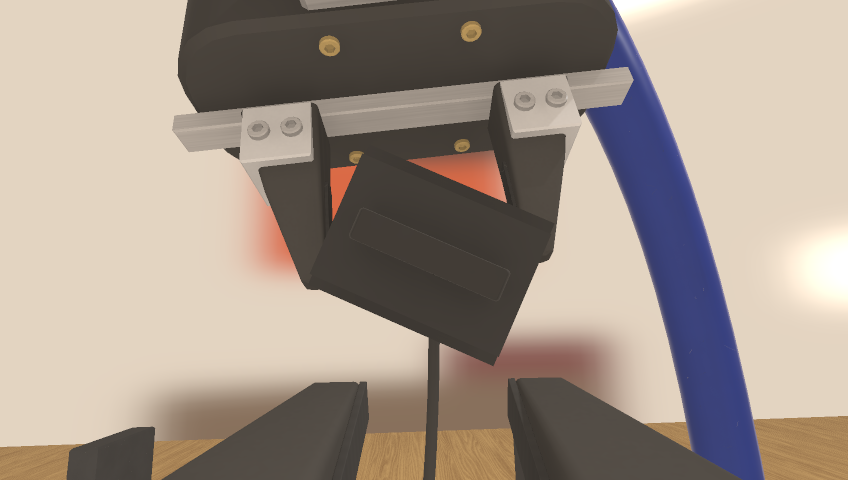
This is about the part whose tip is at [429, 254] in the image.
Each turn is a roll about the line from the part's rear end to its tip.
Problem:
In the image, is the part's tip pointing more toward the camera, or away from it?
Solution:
toward
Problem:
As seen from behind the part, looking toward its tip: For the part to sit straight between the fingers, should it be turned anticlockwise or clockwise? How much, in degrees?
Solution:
30° clockwise
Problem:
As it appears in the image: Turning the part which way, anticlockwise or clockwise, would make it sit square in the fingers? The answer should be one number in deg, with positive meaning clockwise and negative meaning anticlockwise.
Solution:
-30
